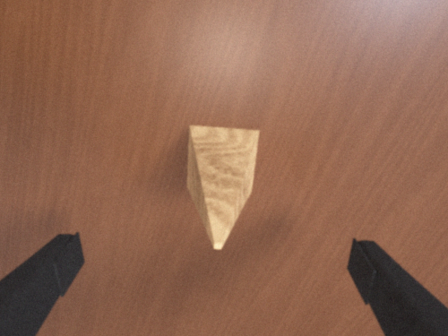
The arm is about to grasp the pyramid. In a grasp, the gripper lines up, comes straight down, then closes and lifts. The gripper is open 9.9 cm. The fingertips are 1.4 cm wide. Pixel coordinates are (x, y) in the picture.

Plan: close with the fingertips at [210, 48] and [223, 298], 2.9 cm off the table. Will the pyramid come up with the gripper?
Yes.
